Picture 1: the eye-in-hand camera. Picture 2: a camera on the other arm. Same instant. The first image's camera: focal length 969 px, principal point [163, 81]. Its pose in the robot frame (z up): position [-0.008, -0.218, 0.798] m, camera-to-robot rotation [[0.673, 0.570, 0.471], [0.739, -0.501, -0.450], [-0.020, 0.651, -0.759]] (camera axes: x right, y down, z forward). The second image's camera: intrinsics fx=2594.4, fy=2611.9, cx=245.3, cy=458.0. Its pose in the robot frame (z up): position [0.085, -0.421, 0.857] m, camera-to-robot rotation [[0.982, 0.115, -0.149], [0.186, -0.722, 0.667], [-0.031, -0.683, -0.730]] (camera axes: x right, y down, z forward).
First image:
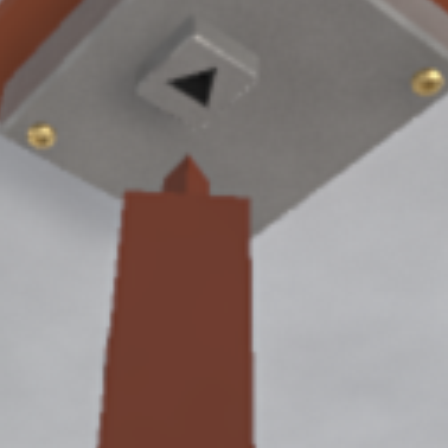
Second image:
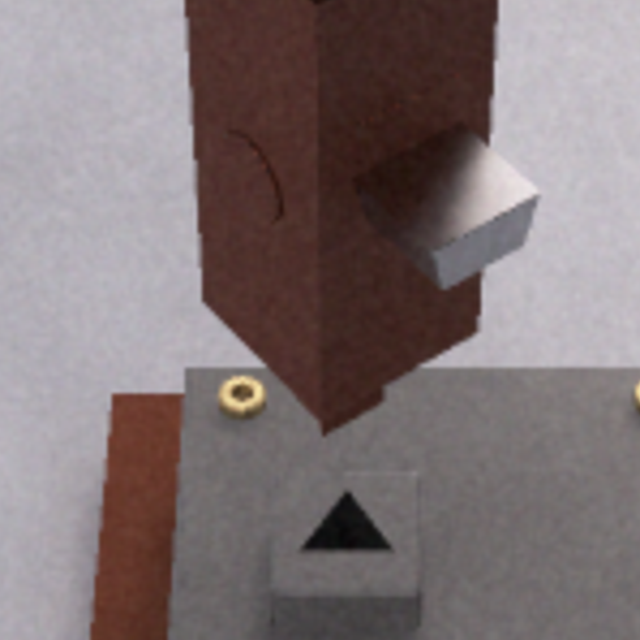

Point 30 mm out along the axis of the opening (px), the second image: [346, 267]
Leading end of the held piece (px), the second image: [339, 407]
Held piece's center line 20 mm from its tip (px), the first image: [181, 299]
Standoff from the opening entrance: 16.2 mm
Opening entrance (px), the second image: [347, 529]
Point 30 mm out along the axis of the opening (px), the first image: [197, 249]
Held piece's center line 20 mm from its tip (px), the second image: [339, 227]
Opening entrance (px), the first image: [196, 85]

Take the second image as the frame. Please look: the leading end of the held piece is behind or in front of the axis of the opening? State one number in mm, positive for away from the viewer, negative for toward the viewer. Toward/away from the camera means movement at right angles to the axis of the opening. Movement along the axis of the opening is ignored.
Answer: -1.4

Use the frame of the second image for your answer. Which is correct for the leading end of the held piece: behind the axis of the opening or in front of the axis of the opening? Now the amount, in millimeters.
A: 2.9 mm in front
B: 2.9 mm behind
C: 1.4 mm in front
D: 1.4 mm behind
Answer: C

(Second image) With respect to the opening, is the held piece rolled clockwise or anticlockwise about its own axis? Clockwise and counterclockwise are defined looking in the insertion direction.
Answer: Anticlockwise
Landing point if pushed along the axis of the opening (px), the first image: [187, 89]

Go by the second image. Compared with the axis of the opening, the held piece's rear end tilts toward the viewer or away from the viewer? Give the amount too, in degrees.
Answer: Toward, 3°

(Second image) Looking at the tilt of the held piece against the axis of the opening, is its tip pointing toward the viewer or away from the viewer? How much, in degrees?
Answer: Away, 3°

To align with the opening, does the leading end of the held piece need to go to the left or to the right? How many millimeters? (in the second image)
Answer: Right, 0.5 mm
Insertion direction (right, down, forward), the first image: [0.02, -0.65, 0.76]
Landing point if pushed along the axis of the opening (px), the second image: [340, 541]
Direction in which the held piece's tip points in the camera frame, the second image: [0.03, 0.64, 0.77]
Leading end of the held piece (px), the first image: [187, 170]

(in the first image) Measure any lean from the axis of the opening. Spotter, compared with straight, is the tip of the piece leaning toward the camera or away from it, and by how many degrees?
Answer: Toward the camera, 2°

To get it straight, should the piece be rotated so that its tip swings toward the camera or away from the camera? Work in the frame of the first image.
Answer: Away from the camera
